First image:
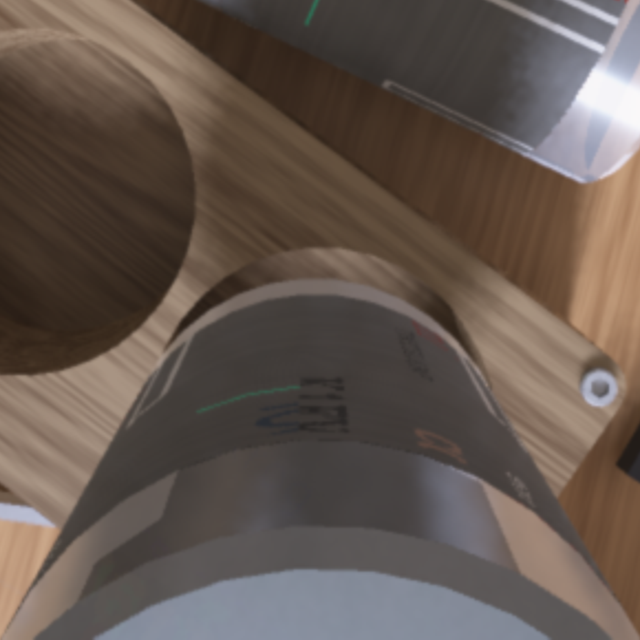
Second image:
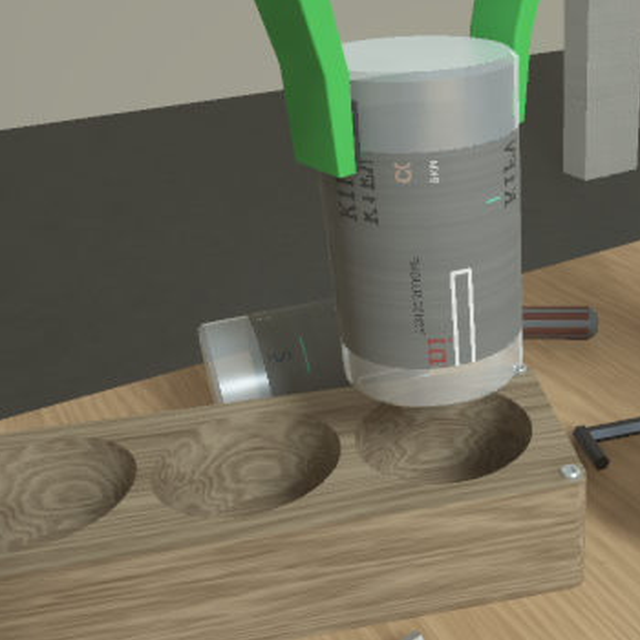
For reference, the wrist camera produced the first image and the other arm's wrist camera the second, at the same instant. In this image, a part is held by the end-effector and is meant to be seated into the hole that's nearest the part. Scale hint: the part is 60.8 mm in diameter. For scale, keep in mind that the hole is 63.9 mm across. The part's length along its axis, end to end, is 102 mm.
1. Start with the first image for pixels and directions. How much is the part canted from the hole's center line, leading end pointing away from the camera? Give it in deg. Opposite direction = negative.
0

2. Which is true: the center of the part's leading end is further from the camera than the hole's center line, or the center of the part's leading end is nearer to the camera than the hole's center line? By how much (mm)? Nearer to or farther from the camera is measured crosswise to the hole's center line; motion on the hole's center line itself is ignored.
nearer, 0.9 mm

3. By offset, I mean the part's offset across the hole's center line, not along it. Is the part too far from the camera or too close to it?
Too close to the camera, by 0.9 mm.
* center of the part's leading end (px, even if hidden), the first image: (315, 473)
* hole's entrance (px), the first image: (321, 425)
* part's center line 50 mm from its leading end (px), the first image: (317, 630)
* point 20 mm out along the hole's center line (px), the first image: (322, 462)
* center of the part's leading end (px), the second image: (434, 364)
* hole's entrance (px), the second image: (443, 430)
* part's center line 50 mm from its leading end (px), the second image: (424, 225)
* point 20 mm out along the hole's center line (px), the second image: (440, 382)
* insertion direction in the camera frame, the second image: [0.02, 0.86, 0.50]
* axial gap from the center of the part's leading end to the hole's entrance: 27.7 mm
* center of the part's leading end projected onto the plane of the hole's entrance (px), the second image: (439, 431)
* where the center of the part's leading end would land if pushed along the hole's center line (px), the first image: (314, 421)
